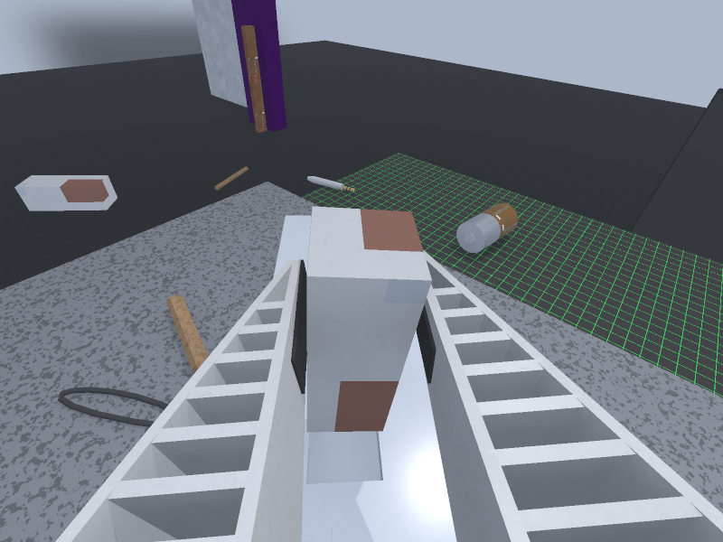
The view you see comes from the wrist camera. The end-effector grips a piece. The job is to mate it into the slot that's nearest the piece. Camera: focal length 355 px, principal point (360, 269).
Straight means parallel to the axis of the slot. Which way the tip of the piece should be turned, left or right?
It should be turned to the right.
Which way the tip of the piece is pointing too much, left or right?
It points too much to the left.
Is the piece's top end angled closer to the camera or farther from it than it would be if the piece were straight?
It's angled closer to the camera.
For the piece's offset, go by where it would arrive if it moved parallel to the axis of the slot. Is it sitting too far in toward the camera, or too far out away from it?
Too far out away from it
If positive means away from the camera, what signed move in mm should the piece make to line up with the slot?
-5 mm
